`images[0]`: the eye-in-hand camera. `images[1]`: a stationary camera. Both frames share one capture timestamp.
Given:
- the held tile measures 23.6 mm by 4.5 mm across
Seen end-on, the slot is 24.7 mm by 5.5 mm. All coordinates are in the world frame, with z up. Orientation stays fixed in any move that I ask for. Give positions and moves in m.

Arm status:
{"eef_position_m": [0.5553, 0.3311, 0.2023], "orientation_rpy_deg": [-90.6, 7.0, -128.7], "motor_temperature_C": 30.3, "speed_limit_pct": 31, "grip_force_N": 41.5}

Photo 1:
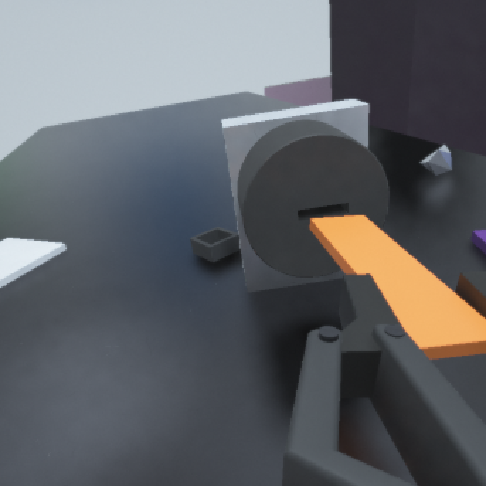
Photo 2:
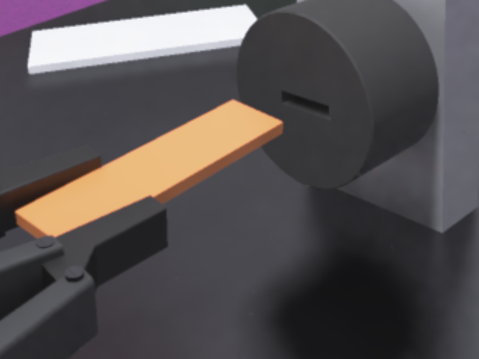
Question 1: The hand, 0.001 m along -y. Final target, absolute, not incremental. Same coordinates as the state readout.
[0.5553, 0.3301, 0.2023]
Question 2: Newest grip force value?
41.5 N
